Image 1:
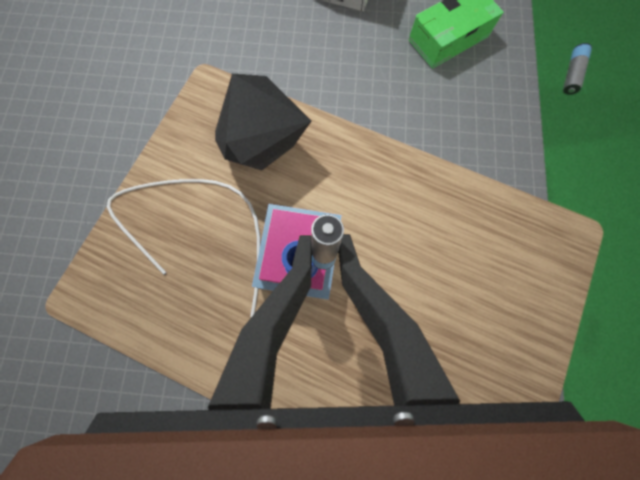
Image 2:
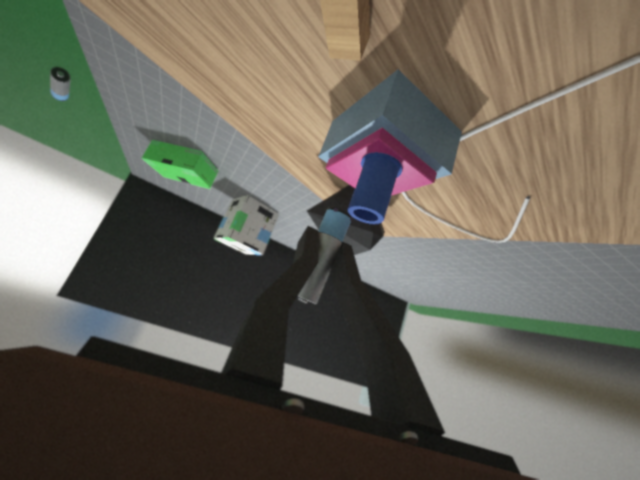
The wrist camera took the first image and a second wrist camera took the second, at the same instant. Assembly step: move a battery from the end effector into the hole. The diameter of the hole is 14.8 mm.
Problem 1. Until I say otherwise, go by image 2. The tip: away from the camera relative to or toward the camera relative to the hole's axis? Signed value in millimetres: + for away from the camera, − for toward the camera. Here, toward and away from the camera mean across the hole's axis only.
-8

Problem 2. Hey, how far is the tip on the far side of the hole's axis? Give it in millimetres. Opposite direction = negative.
-8

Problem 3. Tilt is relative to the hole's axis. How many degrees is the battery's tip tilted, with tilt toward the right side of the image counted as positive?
4°

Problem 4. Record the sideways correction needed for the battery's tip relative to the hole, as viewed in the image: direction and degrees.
Left, 4°

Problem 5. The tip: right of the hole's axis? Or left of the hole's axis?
Left

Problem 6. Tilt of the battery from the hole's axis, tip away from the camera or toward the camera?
Toward

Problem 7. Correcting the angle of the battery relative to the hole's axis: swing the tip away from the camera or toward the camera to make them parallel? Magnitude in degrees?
Away, 5°
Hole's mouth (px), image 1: (298, 256)
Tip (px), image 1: (323, 258)
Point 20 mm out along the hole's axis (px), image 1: (295, 251)
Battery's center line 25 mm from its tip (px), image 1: (325, 245)
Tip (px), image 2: (340, 212)
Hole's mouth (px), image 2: (365, 215)
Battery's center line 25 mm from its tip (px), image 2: (322, 254)
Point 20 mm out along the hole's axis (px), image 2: (355, 247)
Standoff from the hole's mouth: 6 mm
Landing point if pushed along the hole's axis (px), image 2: (343, 202)
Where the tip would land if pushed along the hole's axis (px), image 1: (323, 259)

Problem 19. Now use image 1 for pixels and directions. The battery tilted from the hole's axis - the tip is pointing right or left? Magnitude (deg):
Left, 2°

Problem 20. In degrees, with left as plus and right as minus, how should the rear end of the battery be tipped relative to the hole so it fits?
+2°

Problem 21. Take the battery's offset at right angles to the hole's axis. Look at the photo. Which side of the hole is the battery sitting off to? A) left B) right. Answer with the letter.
B

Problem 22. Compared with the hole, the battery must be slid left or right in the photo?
Left
